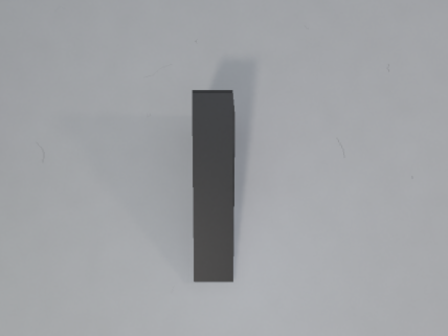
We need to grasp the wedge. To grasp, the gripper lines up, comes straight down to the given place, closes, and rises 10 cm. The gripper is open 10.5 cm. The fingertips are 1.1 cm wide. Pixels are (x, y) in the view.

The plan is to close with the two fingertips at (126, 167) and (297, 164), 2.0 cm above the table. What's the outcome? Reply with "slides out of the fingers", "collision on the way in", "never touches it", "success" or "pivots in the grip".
success
